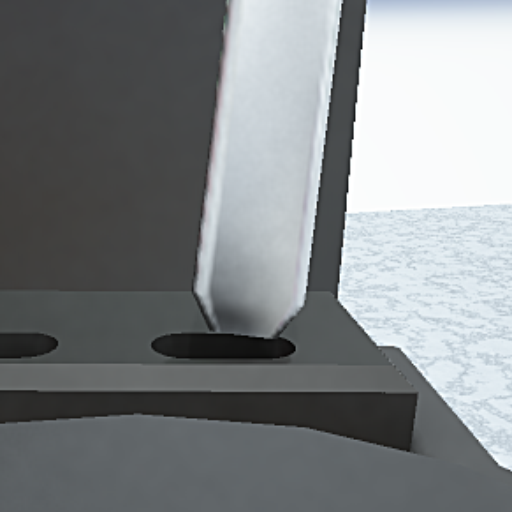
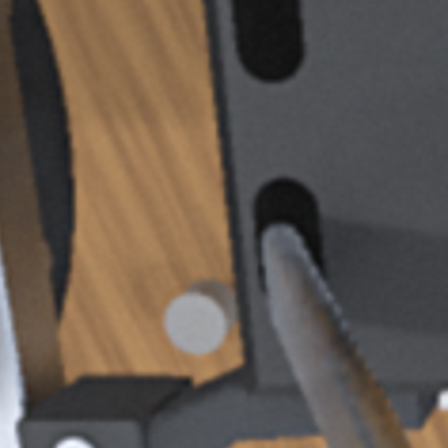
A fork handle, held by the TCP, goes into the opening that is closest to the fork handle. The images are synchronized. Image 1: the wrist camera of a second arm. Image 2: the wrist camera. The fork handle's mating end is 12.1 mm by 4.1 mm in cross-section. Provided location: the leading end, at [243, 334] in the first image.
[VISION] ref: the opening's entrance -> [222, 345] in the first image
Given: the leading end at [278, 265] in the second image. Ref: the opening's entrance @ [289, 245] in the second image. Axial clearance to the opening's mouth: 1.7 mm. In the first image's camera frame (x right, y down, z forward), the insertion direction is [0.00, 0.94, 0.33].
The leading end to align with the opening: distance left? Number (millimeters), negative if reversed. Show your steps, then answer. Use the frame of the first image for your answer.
Leading end at [243, 334], opening at [222, 345]
Gap along the axis ≈ 1.7 mm
Pushed straight in, it lands at [242, 349]
Its miss has a component of 19.6 px right
Scale that way ≈ 9.24 px/mm
Offset = 19.6 / 9.24 = 2.1 mm
Answer: 2.1
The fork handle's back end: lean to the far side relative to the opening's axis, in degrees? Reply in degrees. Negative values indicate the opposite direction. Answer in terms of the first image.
18
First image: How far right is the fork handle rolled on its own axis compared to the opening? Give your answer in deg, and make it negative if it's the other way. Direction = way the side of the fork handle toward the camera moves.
-1
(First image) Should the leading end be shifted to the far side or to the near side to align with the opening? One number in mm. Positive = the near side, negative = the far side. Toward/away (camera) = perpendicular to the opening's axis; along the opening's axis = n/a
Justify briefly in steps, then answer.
The first image: leading end at [243, 334], opening at [222, 345]
The second image: leading end at [278, 265], opening at [289, 245]
Let g be the gap along the axis, d the offset away from the first image's camera, and s the offset to the right in the first image
s ≈ 2.1 mm
In the first image it looks 1.2 mm out along the axis: 0.94 g + 0.35 d - 0.01 s = 1.2
In the second image it looks 0.5 mm across the axis (right is positive): 0.82 d + 0.58 s = 0.5
Solving: g = 1.6 mm, d = -0.9 mm
Answer: -0.9
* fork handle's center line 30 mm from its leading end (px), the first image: [277, 54]
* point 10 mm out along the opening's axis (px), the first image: [226, 256]
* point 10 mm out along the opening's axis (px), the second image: [274, 263]
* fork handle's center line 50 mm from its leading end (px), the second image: [361, 434]
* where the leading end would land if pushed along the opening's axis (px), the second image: [281, 262]
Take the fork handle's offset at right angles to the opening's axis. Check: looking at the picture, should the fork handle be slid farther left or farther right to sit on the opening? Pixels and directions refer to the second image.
Farther right
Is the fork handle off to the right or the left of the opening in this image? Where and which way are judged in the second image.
The left
